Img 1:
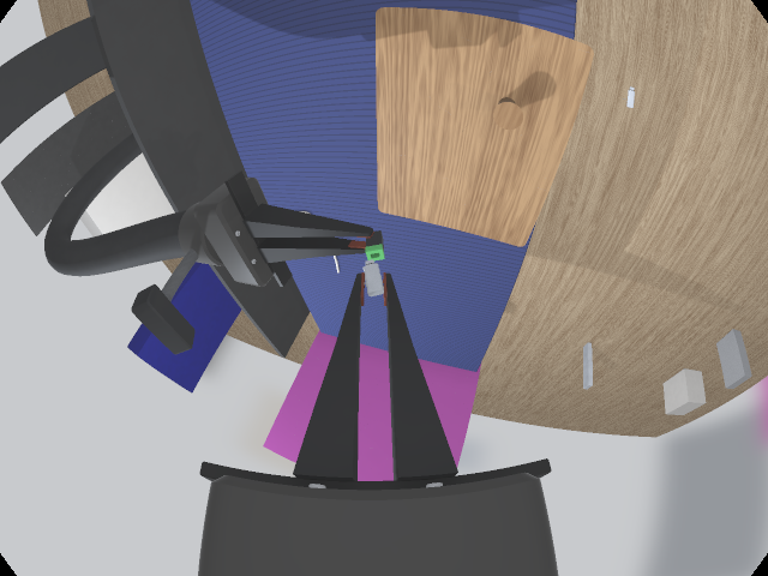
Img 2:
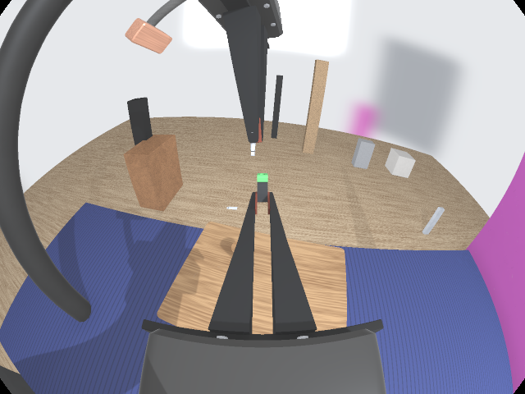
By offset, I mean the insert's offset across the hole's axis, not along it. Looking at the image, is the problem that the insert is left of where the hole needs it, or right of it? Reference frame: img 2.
It's left of it.

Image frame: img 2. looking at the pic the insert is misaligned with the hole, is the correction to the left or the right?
to the right

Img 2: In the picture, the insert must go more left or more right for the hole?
More right

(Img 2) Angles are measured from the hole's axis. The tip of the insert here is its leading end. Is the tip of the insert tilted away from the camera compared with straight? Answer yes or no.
no

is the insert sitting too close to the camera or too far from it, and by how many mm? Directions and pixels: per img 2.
too close to the camera, 2 mm

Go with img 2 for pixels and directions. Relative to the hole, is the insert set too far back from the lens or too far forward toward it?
Too far forward toward the lens, 2 mm.
